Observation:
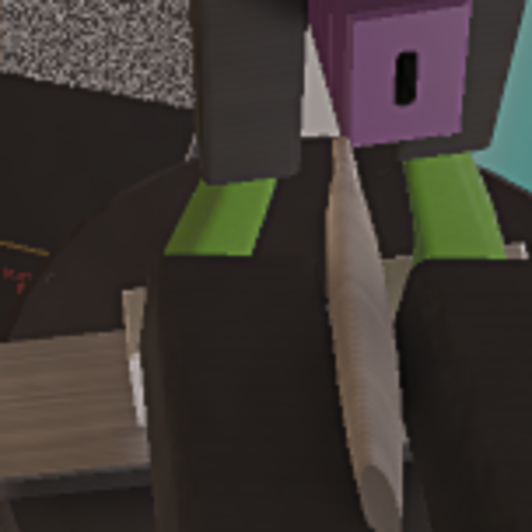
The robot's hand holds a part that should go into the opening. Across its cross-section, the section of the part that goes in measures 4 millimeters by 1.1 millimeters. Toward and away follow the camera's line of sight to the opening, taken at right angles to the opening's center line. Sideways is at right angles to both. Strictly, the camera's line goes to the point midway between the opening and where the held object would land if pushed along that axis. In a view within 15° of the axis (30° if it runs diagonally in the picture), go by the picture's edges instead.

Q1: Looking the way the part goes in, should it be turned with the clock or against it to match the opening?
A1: With it
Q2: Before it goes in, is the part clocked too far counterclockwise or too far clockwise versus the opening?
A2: counterclockwise
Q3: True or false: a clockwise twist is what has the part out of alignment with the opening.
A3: False
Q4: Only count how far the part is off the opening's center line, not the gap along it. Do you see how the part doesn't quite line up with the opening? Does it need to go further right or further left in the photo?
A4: It needs to go further right.
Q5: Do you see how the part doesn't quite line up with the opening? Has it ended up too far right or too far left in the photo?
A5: It's ended up too far left.
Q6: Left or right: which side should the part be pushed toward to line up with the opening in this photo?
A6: right
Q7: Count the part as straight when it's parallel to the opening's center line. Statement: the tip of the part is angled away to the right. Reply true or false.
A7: true
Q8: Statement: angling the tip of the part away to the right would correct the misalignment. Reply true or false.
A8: false
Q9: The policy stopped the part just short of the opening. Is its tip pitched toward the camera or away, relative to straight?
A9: Its tip is pitched away from the camera.
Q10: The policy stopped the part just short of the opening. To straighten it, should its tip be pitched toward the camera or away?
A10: Its tip should be pitched toward the camera.
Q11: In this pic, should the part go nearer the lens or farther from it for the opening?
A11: Nearer
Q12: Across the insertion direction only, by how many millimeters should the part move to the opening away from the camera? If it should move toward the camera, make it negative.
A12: -3.1 mm
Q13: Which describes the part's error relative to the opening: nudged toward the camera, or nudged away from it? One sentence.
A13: It's nudged away from the camera.
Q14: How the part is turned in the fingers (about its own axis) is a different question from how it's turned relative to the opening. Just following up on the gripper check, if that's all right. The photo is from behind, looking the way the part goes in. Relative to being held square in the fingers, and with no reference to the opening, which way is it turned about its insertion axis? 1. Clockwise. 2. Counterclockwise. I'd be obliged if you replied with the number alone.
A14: 2
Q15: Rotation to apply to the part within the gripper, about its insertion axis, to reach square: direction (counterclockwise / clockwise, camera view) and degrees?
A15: clockwise, 21°
